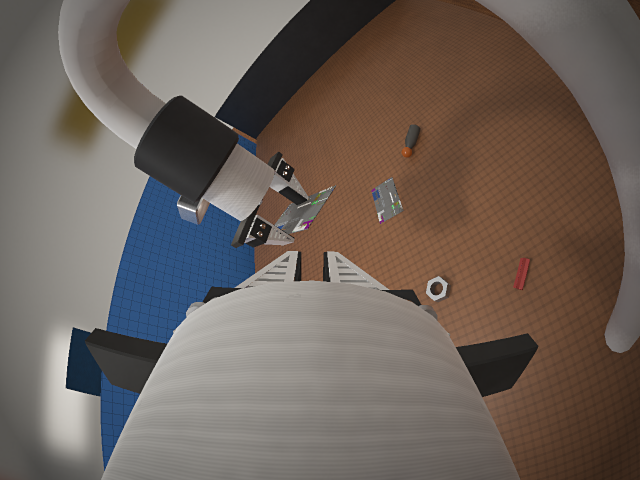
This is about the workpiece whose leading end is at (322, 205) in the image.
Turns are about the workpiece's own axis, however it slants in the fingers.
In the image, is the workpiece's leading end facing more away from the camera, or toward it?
Toward
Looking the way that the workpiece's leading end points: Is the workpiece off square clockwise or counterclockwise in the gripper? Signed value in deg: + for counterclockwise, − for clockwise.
12
